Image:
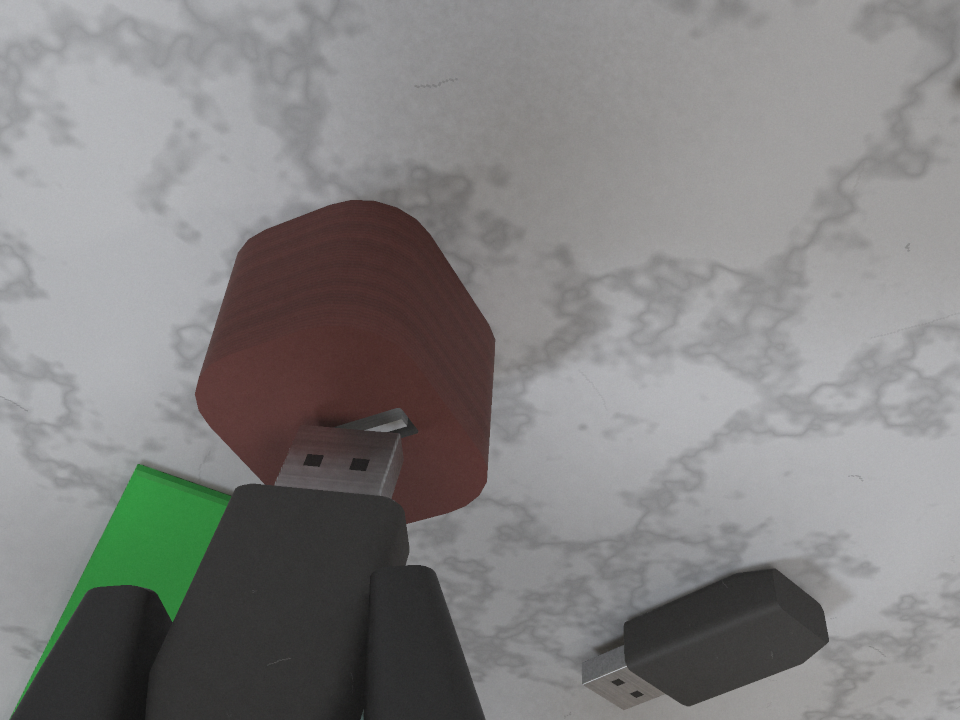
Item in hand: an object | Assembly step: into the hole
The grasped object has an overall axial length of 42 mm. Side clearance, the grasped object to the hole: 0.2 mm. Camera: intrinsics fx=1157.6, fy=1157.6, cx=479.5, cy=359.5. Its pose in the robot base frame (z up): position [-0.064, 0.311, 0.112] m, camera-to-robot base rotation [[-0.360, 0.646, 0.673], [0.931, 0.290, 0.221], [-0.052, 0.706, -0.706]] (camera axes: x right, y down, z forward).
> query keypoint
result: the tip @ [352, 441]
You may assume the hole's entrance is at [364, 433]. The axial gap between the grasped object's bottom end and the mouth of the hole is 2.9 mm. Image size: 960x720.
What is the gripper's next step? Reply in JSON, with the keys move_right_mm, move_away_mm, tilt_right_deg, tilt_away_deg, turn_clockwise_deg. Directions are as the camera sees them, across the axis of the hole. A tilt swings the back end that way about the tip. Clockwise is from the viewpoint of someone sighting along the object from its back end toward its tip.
{"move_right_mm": 1.3, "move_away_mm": 1.6, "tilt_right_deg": 8, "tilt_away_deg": 3, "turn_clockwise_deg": -23}
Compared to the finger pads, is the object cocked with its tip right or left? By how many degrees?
Right, 12°
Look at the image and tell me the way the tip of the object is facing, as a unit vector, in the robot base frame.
[0.03, 0.15, -0.99]
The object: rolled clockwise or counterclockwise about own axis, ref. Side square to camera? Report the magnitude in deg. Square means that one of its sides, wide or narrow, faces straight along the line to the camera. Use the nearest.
Counterclockwise, 22°
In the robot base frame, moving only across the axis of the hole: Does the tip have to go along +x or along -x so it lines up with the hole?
+x
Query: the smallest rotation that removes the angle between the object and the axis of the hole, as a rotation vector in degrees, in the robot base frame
[-8, 2, 0]
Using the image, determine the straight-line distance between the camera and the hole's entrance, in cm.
13.8 cm
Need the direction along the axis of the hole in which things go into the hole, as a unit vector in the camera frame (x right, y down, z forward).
[0.05, -0.71, 0.71]
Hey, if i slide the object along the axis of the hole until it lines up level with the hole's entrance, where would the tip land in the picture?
[355, 423]
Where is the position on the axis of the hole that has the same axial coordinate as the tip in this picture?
[361, 452]
